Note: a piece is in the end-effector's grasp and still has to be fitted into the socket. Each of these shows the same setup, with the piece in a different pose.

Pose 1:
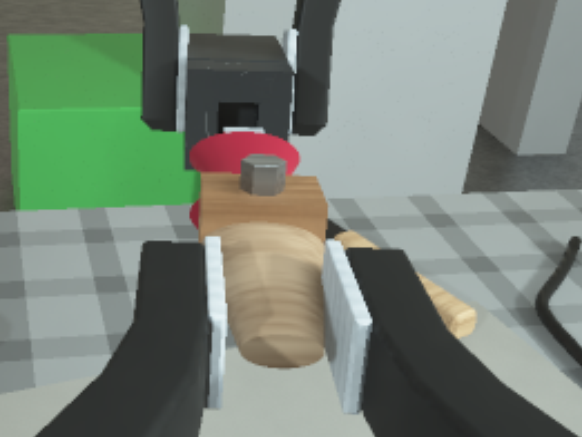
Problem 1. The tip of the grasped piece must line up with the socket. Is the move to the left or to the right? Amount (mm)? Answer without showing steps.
0 mm
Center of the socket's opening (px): (237, 122)

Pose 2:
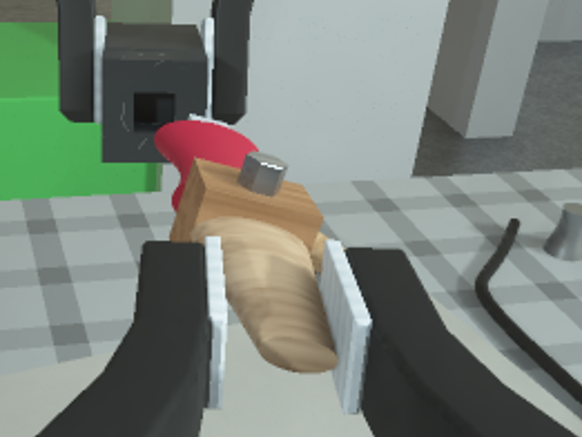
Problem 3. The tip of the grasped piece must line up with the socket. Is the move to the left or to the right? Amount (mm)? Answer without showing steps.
Left, 7 mm
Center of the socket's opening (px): (154, 112)
